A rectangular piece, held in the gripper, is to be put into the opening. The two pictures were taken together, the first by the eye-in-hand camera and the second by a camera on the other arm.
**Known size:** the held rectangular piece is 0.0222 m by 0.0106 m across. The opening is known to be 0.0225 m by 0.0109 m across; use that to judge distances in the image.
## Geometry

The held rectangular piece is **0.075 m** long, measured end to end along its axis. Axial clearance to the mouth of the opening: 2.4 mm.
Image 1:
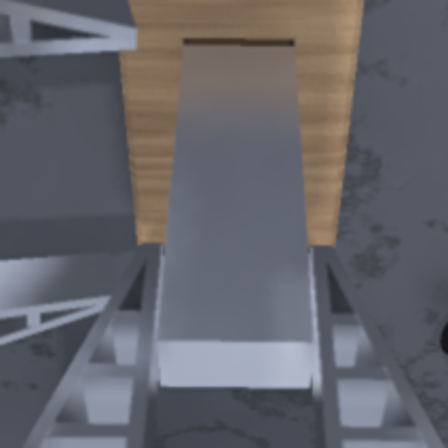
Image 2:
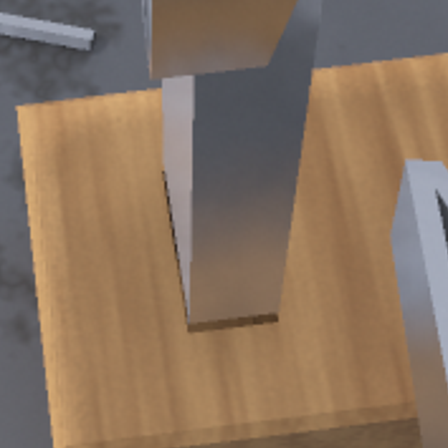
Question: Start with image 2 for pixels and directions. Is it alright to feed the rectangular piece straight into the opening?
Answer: Yes. It's lined up and straight, so guide it straight in.

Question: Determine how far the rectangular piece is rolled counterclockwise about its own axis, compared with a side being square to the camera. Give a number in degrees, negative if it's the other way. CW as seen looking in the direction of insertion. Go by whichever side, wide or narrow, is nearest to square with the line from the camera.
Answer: 11.6

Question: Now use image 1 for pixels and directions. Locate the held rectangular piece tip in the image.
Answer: x=238, y=68

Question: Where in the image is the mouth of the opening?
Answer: x=238, y=61

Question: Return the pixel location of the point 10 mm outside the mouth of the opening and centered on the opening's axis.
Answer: x=238, y=90

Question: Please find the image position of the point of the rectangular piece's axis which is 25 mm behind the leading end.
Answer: x=237, y=146

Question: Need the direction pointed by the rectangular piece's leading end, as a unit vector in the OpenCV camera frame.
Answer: [0.02, -0.70, 0.71]

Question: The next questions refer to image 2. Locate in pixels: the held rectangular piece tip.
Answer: x=219, y=234

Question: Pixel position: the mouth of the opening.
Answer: x=218, y=244

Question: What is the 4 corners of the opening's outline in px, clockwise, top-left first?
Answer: x=162, y=170, x=247, y=160, x=279, y=322, x=188, y=333

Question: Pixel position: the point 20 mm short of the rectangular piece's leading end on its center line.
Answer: x=223, y=153

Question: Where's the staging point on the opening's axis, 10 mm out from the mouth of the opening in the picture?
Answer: x=220, y=206

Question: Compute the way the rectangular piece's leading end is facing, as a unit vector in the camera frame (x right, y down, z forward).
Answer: [0.05, 0.50, 0.87]

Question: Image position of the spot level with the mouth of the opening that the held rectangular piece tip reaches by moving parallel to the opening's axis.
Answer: x=219, y=243

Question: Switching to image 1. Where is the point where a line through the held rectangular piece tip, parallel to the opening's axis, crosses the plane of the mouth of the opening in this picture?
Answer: x=238, y=61
